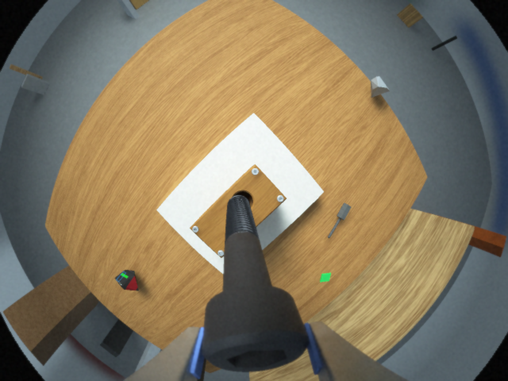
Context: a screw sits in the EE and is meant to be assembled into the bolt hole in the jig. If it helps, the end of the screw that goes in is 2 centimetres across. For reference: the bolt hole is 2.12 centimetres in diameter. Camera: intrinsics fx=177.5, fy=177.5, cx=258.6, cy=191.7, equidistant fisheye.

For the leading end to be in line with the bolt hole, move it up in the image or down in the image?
Down
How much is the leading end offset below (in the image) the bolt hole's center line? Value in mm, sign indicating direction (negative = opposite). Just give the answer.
-2
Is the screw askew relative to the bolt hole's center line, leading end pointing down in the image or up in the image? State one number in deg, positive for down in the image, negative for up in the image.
-9.8
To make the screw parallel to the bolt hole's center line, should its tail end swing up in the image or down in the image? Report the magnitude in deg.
Up, 9.8 degrees
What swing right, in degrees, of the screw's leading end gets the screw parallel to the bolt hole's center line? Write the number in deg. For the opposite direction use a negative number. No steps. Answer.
3.1
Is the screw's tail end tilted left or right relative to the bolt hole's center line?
Right
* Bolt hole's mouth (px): (242, 201)
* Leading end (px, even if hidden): (238, 205)
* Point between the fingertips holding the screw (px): (254, 332)
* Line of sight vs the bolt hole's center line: 9.8 degrees
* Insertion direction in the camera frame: [-0.09, -0.12, 0.99]
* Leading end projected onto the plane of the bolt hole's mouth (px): (239, 200)
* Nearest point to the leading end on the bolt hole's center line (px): (242, 207)
